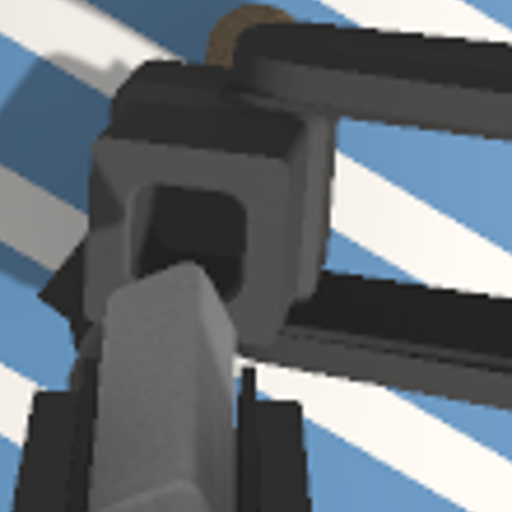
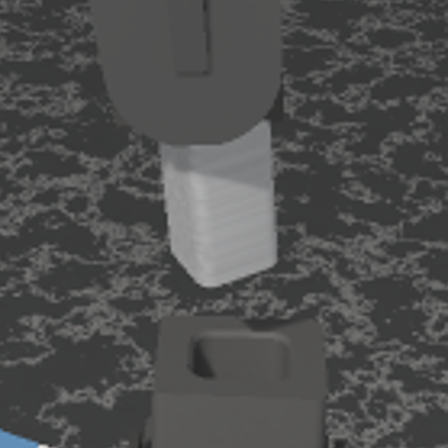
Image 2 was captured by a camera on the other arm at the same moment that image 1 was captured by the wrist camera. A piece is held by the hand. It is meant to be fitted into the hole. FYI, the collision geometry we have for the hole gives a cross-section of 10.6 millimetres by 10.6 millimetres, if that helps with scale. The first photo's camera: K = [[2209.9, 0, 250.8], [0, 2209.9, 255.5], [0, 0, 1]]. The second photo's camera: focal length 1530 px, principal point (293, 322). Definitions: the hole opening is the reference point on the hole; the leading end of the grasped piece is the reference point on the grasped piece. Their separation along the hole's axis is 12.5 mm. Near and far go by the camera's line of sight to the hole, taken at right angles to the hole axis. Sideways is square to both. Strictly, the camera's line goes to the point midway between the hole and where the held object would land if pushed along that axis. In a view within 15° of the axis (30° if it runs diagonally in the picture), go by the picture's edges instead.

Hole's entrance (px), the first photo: (184, 243)
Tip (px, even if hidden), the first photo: (171, 316)
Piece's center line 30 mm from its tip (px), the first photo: (162, 502)
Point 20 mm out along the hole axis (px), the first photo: (136, 321)
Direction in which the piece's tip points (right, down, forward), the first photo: [-0.01, -0.46, 0.89]
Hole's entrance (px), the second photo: (241, 354)
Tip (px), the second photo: (224, 258)
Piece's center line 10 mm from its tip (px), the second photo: (217, 179)
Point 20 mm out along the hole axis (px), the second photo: (248, 188)
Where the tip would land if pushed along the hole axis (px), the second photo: (220, 360)
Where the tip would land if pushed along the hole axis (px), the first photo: (199, 267)

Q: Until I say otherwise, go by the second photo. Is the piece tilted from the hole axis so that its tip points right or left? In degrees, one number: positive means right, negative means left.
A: 5.8

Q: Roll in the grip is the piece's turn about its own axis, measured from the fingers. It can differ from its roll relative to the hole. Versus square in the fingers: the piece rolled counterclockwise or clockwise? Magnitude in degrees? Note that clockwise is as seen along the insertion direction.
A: Counterclockwise, 27.3°

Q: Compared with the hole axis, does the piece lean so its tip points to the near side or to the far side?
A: Far side

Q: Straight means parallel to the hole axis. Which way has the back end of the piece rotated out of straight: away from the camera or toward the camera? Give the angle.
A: Toward the camera, 11.3°

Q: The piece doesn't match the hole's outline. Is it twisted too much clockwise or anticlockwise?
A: anticlockwise

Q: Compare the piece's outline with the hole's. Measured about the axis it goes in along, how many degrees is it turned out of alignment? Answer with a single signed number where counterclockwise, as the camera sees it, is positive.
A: +27.3 degrees

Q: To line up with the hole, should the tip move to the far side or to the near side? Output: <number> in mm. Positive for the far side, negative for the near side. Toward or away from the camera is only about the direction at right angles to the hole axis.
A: 2

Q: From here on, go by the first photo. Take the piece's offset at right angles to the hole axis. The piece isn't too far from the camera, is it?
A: Yes, it is.
